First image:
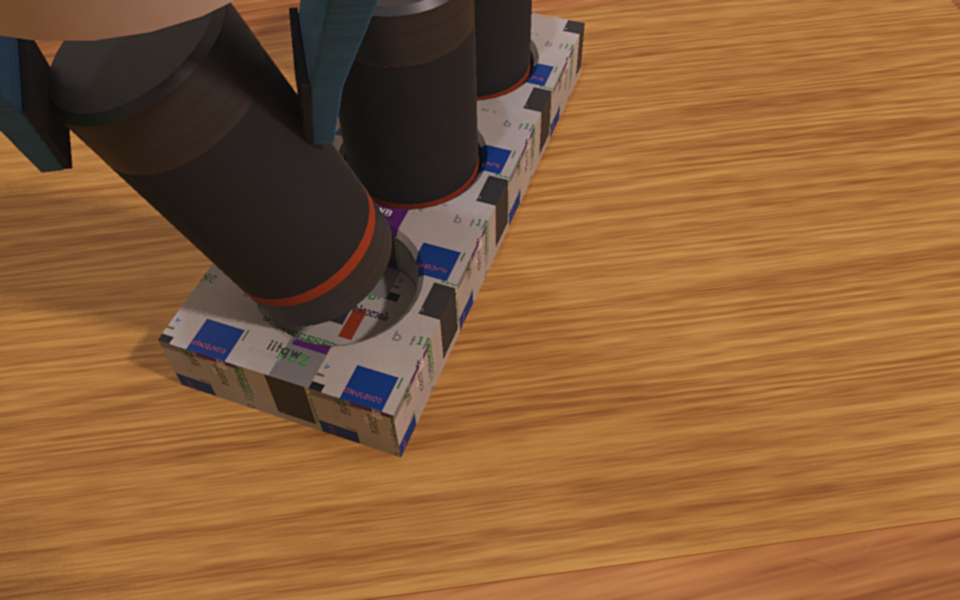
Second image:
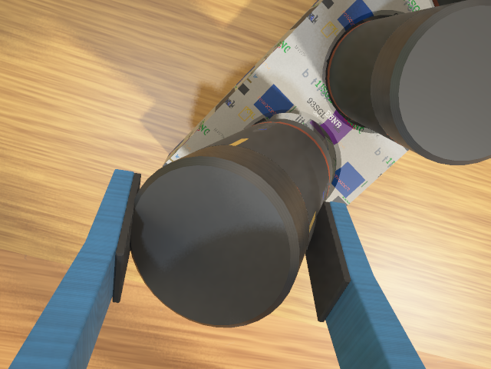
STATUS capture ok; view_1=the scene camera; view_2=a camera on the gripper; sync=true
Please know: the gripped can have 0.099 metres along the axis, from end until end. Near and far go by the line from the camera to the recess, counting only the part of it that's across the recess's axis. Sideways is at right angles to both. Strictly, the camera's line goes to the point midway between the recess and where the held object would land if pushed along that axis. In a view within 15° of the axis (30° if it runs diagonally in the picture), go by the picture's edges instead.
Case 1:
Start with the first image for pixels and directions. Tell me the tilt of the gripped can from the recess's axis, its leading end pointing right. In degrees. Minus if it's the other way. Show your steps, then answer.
Leading end at (325, 262)
50 mm back along its center line: (241, 167)
If it were straight, that would be at (297, 147)
The difference has a component of 58.9 px left
At about 3.63 px/mm, that's 58.9 / 3.63 = 16.2 mm
Its tail end leans asin(16.2 / 50) = 19° that way, so its leading end points right
Answer: +19
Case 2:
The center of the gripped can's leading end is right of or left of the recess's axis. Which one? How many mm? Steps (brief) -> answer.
Leading end at (325, 262), recess at (339, 277)
Gap along the axis ≈ 8.6 mm
Pushed straight in, it lands at (329, 279)
Its miss has a component of 10.3 px left
Scale that way ≈ 3.02 px/mm
Offset = 10.3 / 3.02 = 3.4 mm
Answer: 3.4 mm left
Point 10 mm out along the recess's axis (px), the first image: (335, 257)
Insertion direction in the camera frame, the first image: [0.02, 0.61, 0.79]
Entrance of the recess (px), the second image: (285, 166)
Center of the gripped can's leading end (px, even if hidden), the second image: (280, 169)
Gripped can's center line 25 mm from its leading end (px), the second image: (268, 182)
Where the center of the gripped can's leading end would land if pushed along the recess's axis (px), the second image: (278, 165)
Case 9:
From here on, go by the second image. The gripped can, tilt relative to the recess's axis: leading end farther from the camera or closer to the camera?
Farther
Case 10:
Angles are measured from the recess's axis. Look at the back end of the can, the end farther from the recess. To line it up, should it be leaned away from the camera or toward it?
Away
